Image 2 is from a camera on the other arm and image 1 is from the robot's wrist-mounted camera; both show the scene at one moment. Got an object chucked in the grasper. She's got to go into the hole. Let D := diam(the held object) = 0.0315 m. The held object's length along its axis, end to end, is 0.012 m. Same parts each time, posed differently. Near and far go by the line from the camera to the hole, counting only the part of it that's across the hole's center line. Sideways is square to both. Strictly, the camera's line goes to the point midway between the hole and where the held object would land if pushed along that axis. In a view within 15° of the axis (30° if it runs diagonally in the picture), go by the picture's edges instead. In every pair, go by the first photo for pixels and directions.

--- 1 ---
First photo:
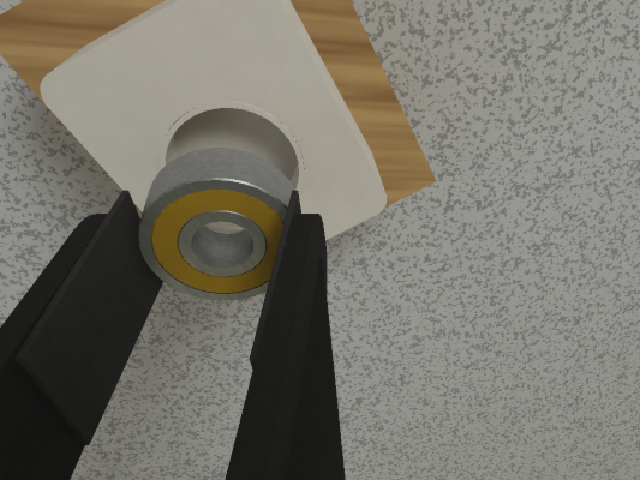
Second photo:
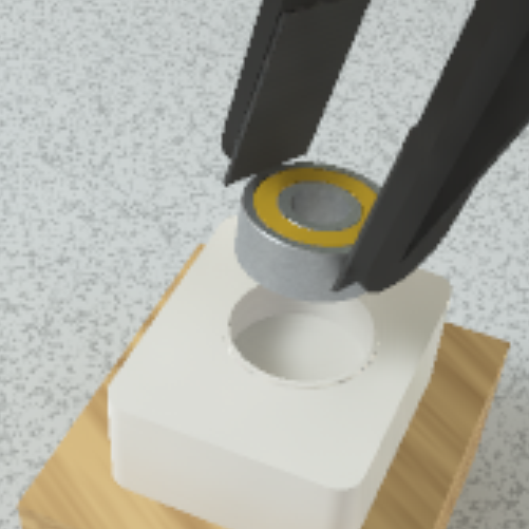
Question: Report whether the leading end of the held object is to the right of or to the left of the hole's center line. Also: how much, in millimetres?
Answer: 0.0 mm
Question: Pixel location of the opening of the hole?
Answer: x=234, y=170

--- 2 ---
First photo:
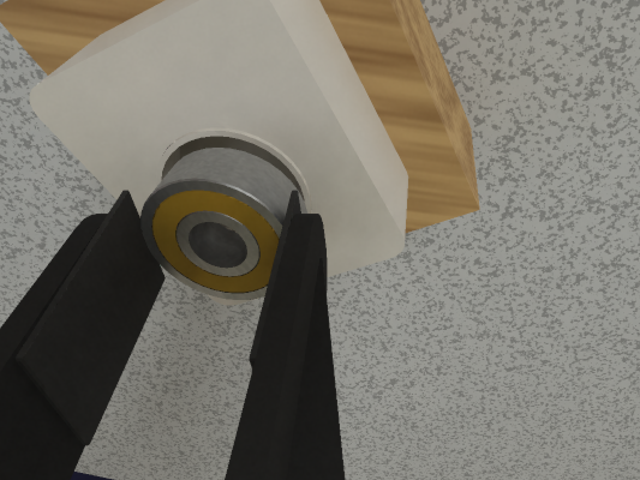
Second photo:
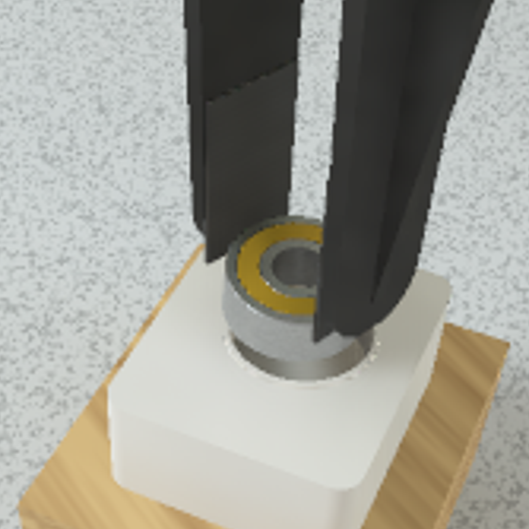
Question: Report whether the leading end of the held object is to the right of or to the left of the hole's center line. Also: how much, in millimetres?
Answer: 1.7 mm right
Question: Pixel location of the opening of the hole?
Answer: x=234, y=199

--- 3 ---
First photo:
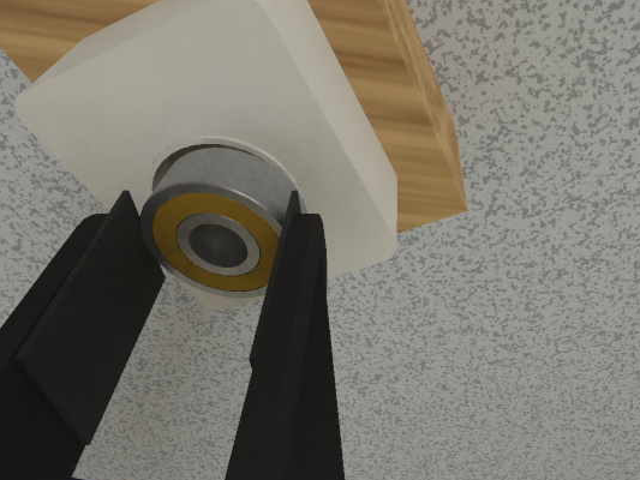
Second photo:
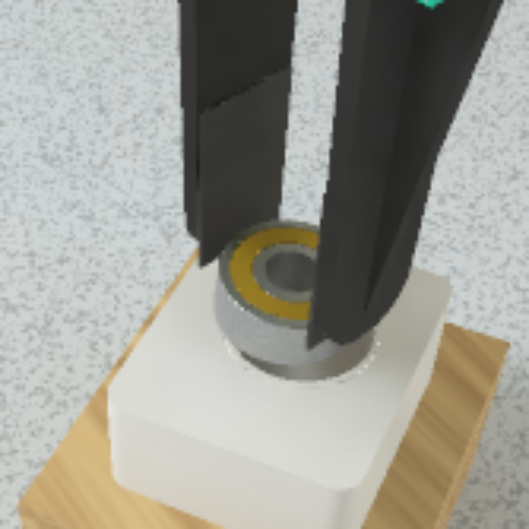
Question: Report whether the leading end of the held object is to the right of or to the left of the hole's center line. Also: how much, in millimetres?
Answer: 2.4 mm right
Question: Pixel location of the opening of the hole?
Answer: x=226, y=205

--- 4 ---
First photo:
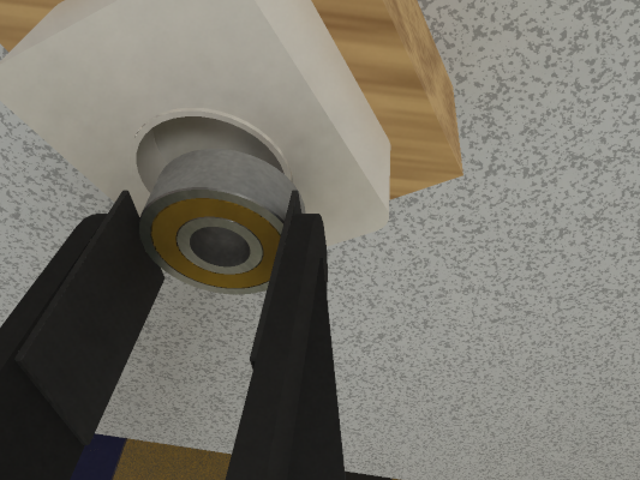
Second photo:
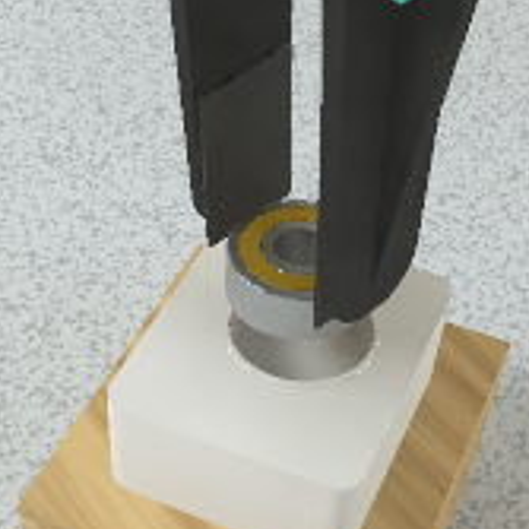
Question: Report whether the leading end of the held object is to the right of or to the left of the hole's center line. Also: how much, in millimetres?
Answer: 5.7 mm right
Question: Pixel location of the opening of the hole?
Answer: x=213, y=178
